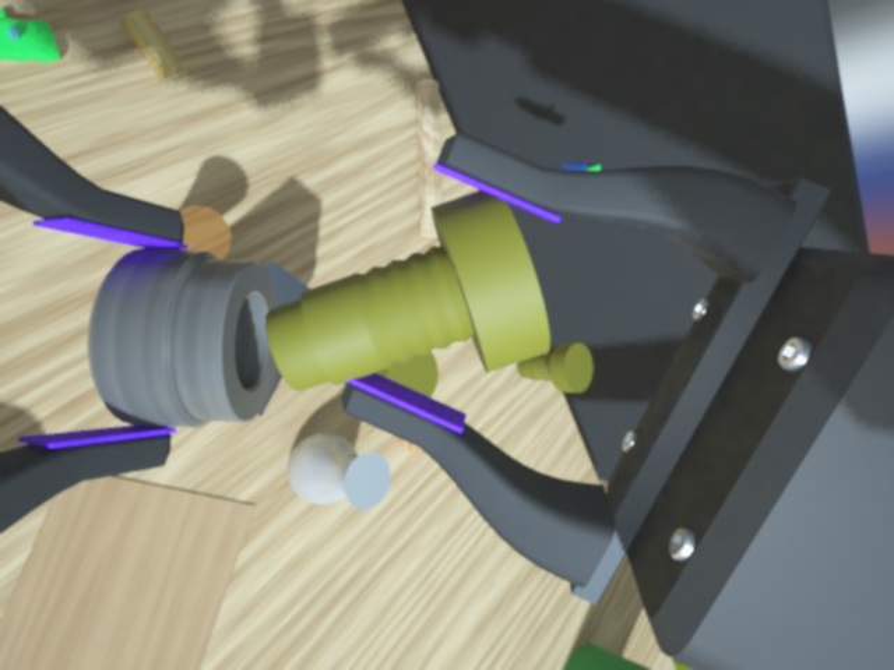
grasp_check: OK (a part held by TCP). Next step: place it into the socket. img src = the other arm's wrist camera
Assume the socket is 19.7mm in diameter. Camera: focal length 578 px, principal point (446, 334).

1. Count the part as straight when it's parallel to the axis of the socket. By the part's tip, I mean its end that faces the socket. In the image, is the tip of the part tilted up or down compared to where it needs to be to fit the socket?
down

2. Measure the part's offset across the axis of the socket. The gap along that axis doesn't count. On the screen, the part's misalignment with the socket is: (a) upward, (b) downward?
(b) downward

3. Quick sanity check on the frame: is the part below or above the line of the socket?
Below

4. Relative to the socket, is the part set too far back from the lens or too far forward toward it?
Too far forward toward the lens, 6 mm.

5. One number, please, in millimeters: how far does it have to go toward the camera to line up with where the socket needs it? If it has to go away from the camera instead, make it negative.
-6 mm
